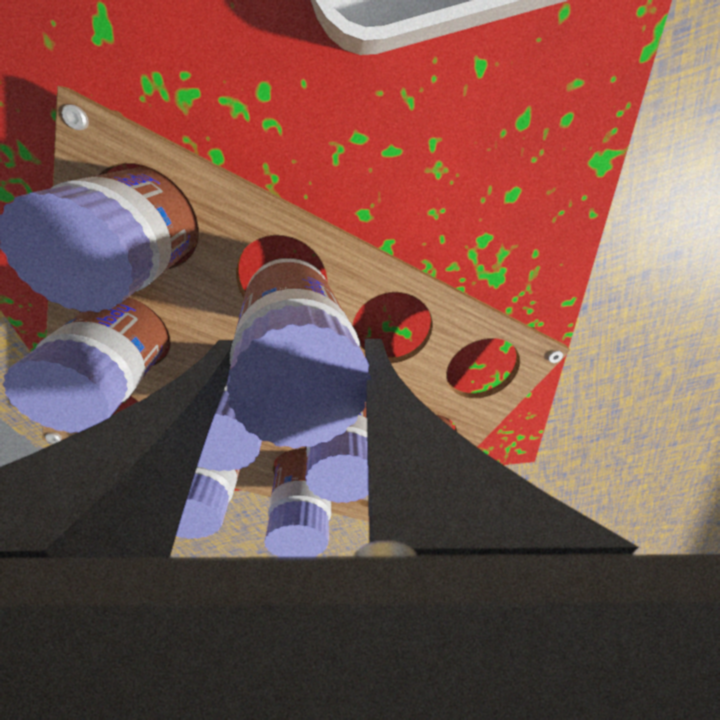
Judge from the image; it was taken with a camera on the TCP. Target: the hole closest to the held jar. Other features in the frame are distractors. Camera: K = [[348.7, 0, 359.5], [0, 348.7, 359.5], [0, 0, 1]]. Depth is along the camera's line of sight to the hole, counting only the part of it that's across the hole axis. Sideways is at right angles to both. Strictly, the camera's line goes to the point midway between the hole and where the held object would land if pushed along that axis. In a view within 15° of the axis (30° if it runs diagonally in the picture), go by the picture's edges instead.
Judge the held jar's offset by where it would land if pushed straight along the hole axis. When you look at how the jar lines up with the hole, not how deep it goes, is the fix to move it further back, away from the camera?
No

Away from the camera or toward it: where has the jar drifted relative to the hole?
Away from it

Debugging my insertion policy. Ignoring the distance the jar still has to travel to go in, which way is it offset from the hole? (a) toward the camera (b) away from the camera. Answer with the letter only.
b

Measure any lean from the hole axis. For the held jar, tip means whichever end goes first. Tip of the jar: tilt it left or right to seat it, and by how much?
Right by 6°

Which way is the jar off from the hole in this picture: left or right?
right

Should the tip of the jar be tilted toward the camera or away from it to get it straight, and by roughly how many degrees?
Toward the camera, 10°

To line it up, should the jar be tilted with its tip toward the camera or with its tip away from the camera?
Tilt it 10° with its tip toward the camera.

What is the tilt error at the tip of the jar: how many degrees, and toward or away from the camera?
10° away from the camera
